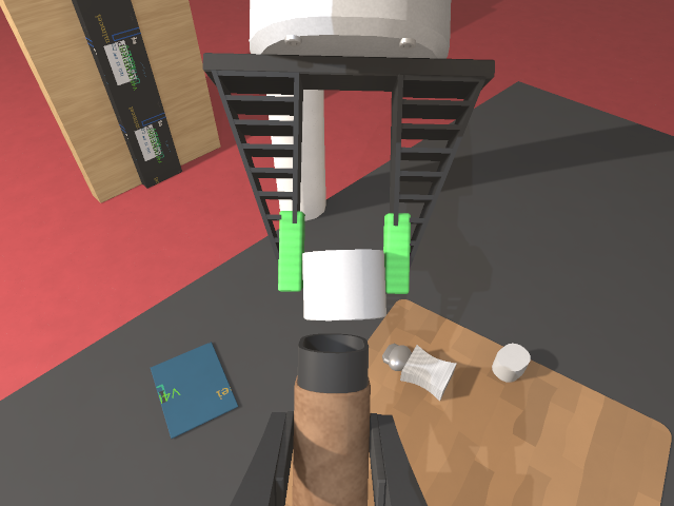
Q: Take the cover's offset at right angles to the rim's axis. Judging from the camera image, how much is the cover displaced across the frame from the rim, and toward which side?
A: 3.6 mm toward the right

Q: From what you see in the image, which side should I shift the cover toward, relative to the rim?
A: The left

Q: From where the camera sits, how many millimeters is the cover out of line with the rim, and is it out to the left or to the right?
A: 3.6 mm, to the right

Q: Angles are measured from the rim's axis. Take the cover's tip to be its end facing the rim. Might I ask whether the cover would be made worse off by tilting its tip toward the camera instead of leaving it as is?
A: Yes

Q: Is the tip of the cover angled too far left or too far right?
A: Too far right

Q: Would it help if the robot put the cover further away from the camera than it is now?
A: No

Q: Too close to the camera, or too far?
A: Too far.

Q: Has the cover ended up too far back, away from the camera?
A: Yes
